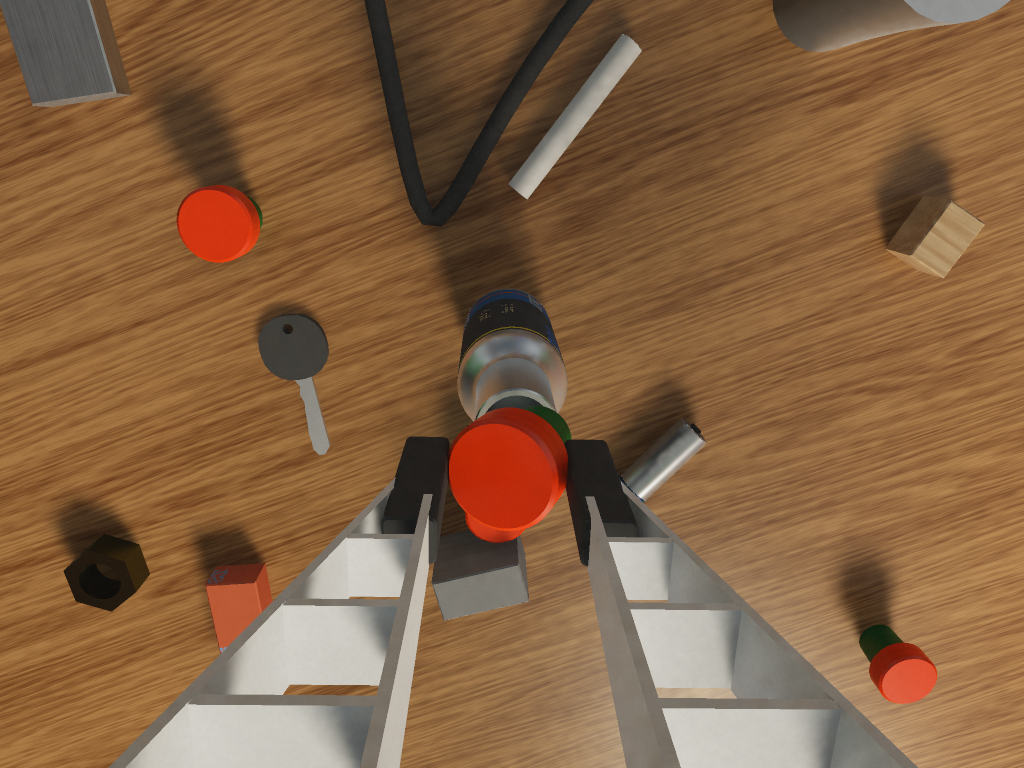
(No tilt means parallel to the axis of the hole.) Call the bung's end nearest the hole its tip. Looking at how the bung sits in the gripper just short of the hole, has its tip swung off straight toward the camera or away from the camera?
Its tip has swung 7° away from the camera.
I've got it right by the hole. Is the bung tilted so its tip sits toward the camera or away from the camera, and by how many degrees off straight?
Tip away from the camera, 7°
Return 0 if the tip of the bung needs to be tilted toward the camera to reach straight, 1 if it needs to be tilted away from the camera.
0
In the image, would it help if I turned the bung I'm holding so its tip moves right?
No
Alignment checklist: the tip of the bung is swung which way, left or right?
right
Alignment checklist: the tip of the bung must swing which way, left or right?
left
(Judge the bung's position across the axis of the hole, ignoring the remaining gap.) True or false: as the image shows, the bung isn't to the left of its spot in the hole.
True
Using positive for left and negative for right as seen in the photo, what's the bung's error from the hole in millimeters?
-5 mm
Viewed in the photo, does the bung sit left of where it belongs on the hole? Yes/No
No
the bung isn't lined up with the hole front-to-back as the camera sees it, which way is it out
forward, toward the camera
